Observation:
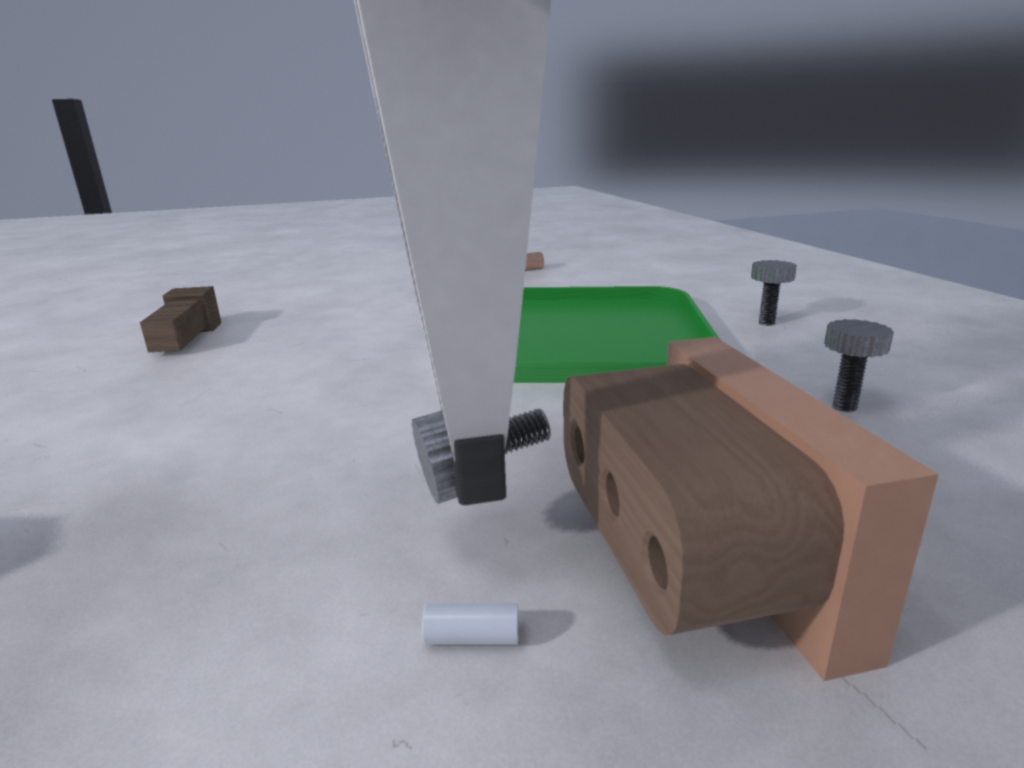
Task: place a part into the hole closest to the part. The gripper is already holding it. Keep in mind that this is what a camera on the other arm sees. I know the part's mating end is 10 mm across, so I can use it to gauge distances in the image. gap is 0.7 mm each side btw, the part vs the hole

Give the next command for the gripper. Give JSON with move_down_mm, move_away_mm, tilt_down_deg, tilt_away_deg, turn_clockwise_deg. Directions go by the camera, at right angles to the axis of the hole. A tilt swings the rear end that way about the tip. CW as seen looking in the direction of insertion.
{"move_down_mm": 7.2, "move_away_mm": 4.6, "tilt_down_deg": -10, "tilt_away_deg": 5, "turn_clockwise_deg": 0}
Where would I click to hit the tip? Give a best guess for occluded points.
[544, 424]
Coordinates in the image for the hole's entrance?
[577, 444]
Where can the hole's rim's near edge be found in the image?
[582, 444]
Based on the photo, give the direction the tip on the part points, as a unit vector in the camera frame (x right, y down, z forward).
[0.92, -0.27, 0.29]
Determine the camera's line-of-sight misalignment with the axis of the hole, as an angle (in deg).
75
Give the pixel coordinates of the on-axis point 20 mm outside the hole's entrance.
[511, 453]
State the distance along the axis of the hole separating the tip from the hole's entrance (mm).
10.2
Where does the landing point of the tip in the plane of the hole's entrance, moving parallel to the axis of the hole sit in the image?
[578, 419]
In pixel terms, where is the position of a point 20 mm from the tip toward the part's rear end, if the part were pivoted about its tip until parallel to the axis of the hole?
[475, 432]
